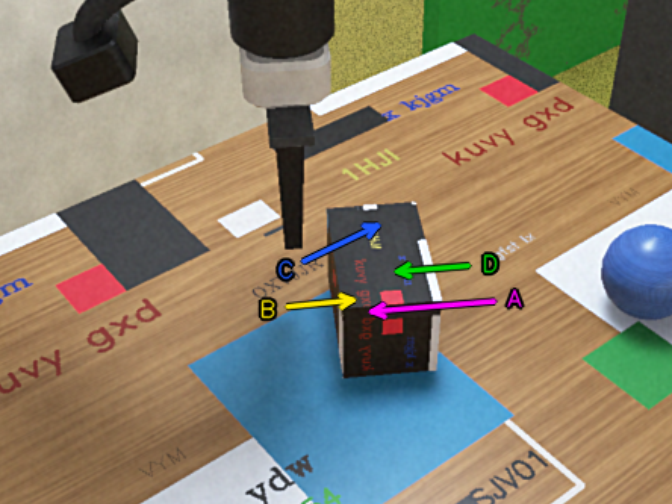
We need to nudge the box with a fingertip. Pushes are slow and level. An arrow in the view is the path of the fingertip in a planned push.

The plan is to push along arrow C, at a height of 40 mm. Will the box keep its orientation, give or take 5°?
No
